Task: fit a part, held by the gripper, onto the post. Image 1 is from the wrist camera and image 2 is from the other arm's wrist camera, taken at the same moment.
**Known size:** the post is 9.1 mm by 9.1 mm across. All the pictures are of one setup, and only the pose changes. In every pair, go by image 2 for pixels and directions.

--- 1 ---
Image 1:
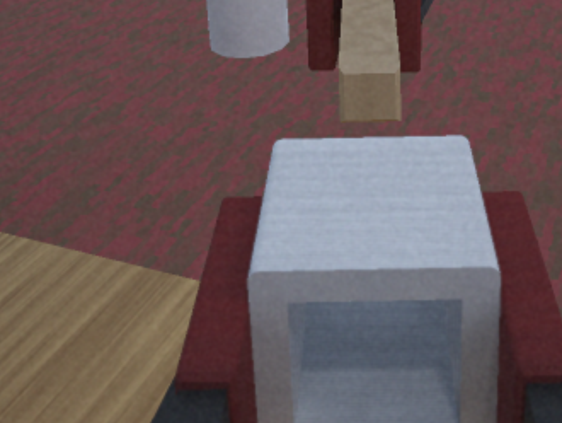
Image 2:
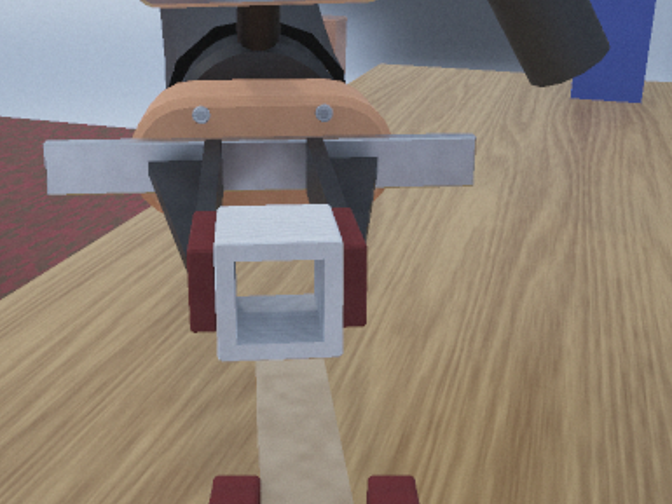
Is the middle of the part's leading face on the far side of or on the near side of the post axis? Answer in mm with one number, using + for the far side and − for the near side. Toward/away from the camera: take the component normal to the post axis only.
0
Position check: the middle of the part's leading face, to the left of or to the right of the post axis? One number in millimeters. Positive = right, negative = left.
0
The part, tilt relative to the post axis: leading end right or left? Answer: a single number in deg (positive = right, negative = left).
0
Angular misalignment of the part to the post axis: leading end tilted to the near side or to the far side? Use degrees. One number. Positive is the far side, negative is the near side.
0
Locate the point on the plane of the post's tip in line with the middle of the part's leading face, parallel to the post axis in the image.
(289, 387)
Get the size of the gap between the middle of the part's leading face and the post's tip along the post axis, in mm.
29

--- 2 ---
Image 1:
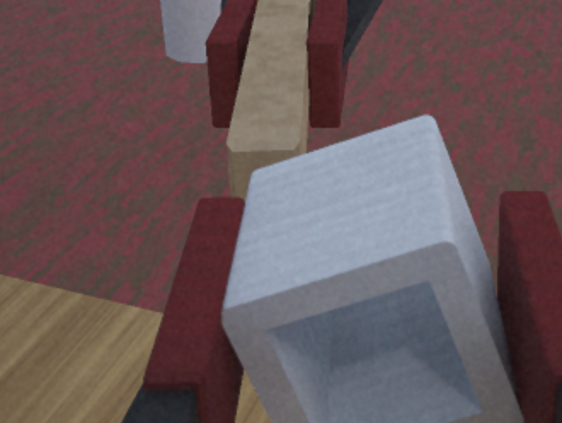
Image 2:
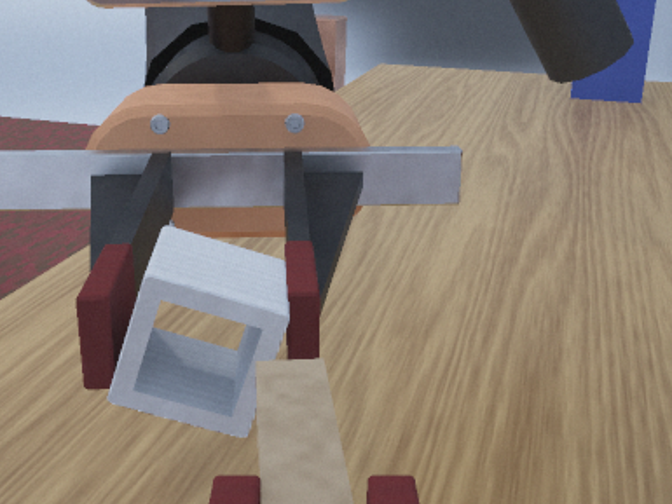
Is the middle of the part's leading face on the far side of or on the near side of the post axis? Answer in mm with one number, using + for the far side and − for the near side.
0
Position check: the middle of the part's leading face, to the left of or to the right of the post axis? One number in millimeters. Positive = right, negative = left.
-13
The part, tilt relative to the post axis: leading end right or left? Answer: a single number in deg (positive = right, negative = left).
-2
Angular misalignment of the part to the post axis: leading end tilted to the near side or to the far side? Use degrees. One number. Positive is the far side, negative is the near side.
+1
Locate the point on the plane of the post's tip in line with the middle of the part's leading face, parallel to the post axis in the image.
(194, 391)
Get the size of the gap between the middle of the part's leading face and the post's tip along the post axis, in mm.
9

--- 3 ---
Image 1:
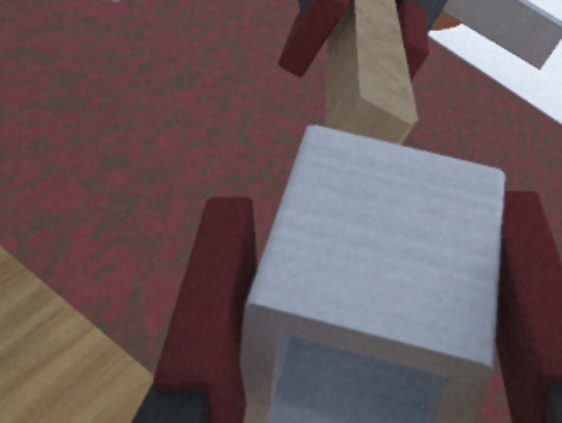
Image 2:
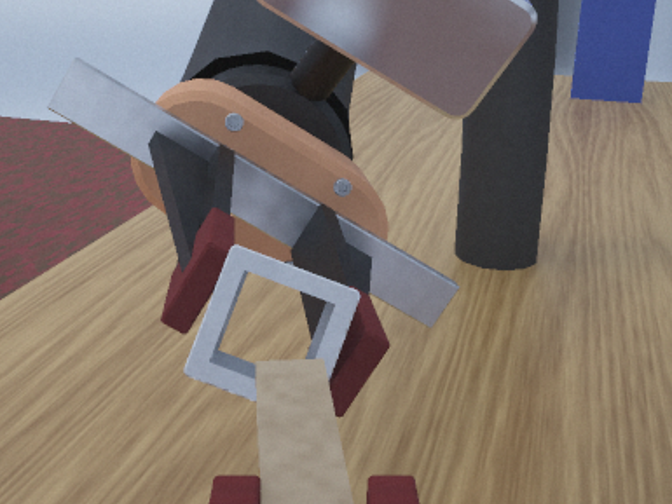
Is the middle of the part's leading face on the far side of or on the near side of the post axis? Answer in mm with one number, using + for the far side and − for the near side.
0
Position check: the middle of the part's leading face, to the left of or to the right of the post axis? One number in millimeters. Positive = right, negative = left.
-2
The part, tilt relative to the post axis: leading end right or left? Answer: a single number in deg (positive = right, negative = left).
0
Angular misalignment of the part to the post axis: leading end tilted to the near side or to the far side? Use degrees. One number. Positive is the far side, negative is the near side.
-21
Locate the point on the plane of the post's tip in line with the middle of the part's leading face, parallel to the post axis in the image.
(277, 386)
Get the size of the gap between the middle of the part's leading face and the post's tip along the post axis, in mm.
17

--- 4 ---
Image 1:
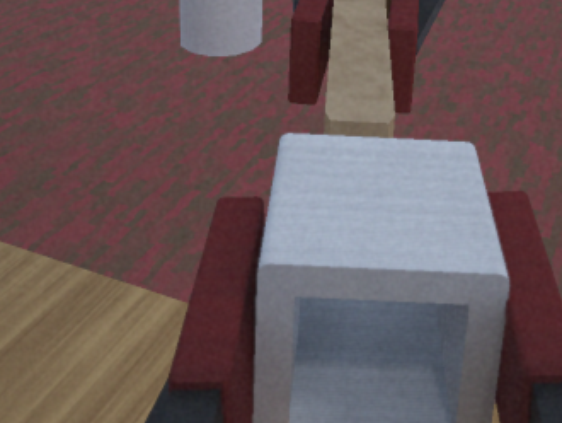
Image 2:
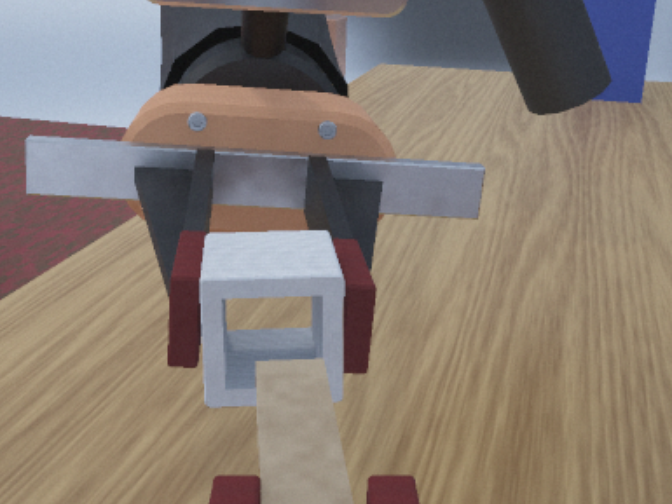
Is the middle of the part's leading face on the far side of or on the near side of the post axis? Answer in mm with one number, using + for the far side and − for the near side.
0
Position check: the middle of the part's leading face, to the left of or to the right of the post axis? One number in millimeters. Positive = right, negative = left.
-2
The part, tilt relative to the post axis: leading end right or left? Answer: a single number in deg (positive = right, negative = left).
0
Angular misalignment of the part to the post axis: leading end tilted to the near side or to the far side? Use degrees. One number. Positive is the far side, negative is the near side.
0
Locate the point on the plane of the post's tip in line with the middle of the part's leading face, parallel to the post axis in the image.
(277, 390)
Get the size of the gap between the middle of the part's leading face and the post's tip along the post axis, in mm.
15

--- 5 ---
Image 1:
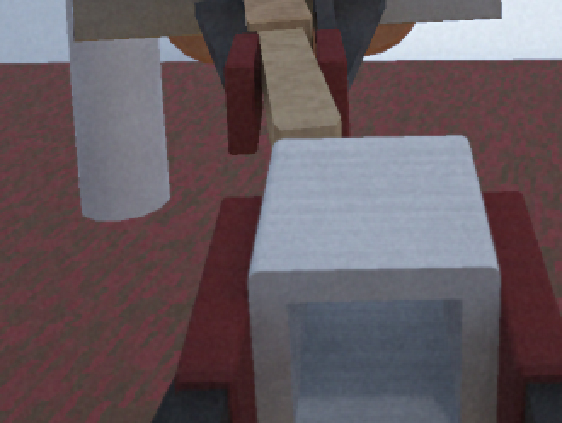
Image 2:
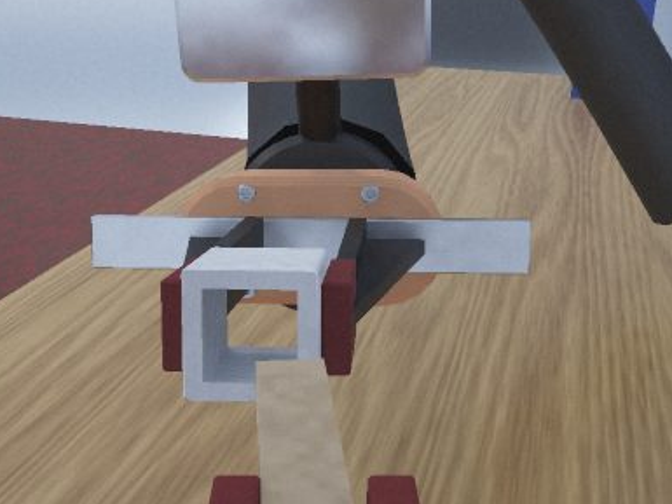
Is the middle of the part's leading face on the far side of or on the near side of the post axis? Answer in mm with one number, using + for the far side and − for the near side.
+1
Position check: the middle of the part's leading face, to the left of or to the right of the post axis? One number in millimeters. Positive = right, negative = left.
-5
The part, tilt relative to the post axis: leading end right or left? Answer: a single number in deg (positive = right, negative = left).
-9
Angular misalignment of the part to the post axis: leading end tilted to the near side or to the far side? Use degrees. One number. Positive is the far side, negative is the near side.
-11
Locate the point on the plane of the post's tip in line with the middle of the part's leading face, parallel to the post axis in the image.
(250, 396)
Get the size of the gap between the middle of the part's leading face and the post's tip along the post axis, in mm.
19
